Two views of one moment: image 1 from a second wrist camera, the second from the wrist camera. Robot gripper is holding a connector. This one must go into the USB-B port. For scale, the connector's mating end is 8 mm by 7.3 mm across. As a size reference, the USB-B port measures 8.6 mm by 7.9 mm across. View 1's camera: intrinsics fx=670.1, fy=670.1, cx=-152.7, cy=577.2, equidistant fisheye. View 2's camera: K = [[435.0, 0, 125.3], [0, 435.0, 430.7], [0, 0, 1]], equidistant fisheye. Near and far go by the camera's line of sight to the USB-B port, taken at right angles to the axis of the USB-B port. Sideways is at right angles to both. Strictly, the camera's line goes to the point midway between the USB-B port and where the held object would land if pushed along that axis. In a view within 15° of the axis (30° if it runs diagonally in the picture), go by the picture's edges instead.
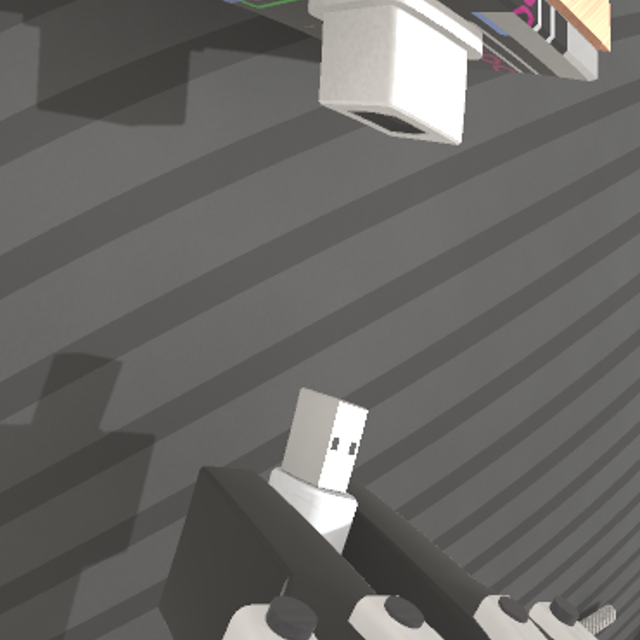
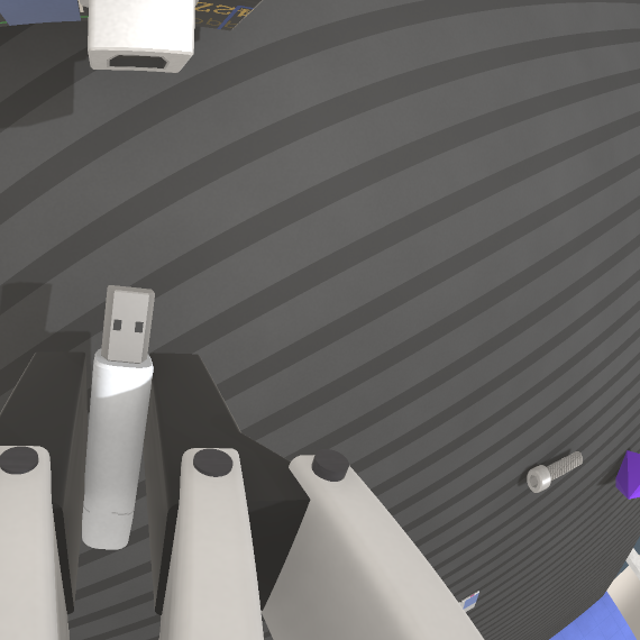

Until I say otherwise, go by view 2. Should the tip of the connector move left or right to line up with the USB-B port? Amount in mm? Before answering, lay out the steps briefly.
Tip at [131, 289], USB-B port at [138, 61]
Gap along the axis ≈ 38.2 mm
Pushed straight in, it lands at [137, 61]
Its miss has a component of 0.3 px left
Scale that way ≈ 6.68 px/mm
Offset = 0.3 / 6.68 = 0.0 mm
Answer: 0.0 mm

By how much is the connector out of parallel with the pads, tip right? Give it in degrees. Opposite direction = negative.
5

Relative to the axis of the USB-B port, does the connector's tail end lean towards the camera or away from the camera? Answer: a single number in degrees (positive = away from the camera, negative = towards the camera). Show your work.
If it were straight, the connector would be seen about 106° from end-on
It's seen about 96° from end-on
Its tail end leans 106 - 96 = 10° towards the camera, so its tip points away from the camera
Answer: -10

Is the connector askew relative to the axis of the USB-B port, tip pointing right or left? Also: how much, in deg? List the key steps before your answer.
Tip at [131, 289]
30 mm back along its center line: [114, 448]
If it were straight, that would be at [126, 436]
The difference has a component of 12.2 px left
At about 5.12 px/mm, that's 12.2 / 5.12 = 2.4 mm
Its tail end leans asin(2.4 / 30) = 5° that way, so its tip points right
Answer: 5 degrees right
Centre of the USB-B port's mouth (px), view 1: [390, 122]
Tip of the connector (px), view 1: [337, 398]
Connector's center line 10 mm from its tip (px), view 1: [319, 468]
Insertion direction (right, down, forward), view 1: [0.02, -0.83, -0.56]
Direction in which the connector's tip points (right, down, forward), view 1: [0.11, -0.90, -0.42]
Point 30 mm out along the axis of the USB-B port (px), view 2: [132, 241]
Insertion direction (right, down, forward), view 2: [0.02, -0.83, -0.56]
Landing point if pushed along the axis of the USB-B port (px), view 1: [389, 122]
